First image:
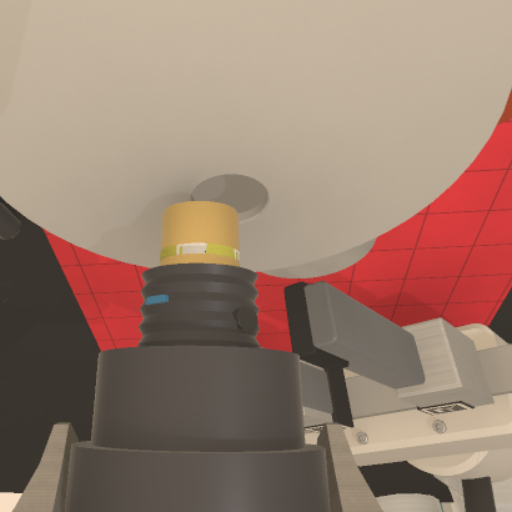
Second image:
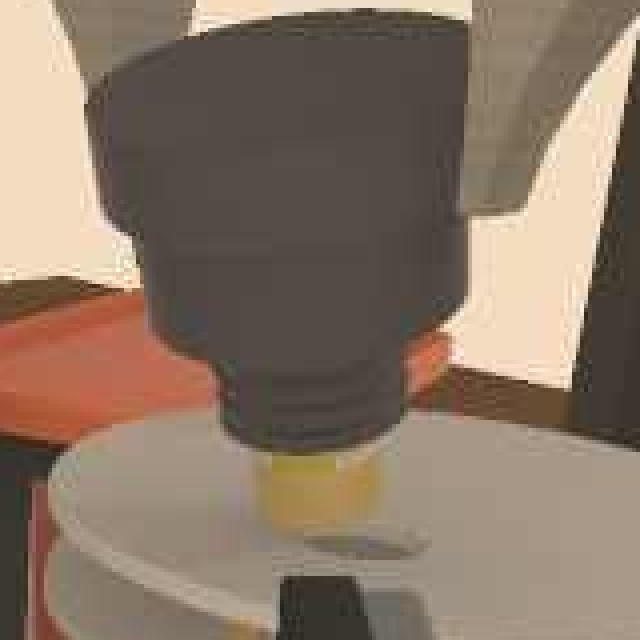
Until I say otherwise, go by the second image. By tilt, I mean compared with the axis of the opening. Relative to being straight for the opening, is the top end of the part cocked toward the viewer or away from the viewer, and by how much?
Toward the viewer, 17°
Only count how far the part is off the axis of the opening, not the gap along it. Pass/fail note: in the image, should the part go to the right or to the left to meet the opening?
To the right
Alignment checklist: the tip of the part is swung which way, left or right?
right
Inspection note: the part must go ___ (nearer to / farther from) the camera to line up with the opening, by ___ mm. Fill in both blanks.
Nearer to, 3.5 mm
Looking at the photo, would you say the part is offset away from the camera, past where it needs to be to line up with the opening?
Yes
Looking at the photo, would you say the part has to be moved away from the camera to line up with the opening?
No
